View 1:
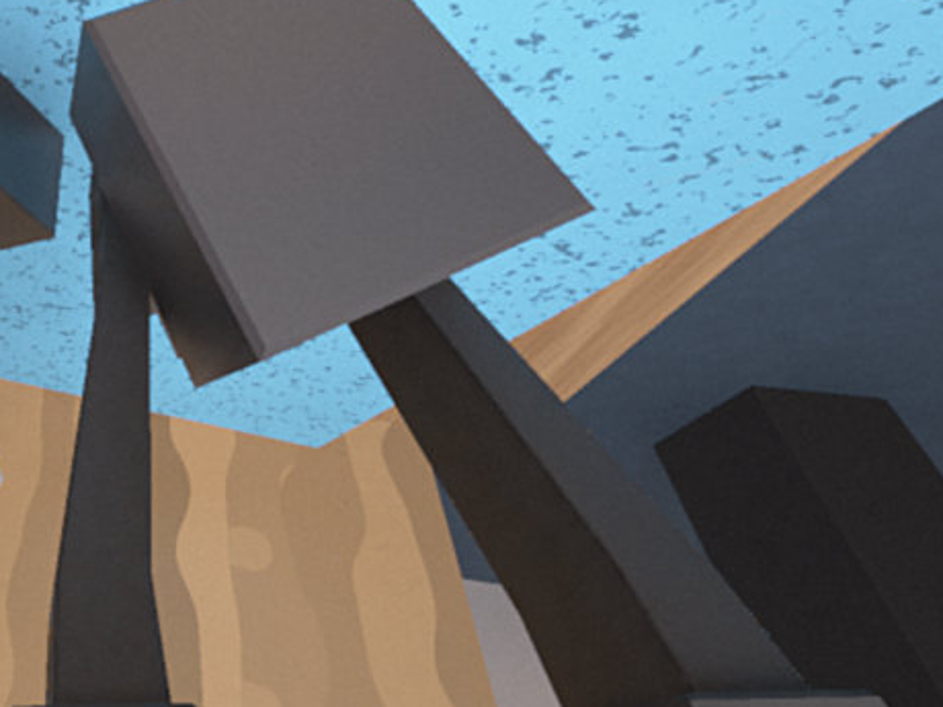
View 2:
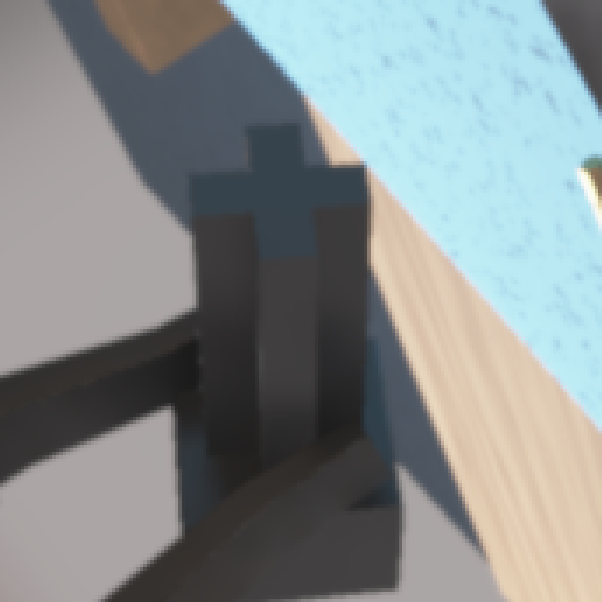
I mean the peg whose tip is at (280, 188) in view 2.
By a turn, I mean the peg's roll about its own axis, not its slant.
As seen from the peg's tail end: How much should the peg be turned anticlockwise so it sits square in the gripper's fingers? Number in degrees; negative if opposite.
-20

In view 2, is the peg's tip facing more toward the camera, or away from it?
Toward

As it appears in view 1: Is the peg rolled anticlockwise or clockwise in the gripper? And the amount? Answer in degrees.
Anticlockwise, 20°
